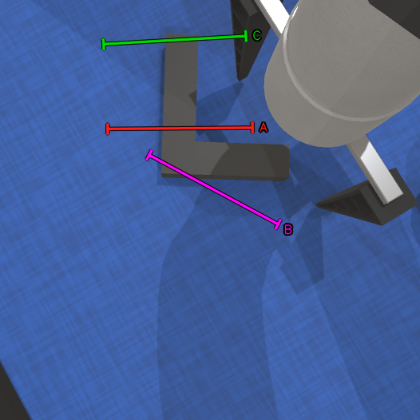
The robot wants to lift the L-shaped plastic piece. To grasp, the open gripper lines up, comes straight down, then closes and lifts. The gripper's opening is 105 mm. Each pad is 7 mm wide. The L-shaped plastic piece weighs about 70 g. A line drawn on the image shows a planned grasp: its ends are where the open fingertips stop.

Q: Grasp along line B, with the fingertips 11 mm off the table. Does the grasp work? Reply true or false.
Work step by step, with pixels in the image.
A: Open fingertips: (149, 154) and (278, 224)
Way in: clear.
The fingers overlap it by 9 mm from their tips.
They only catch its edge, so the first finger pushes it aside.
Answer: false
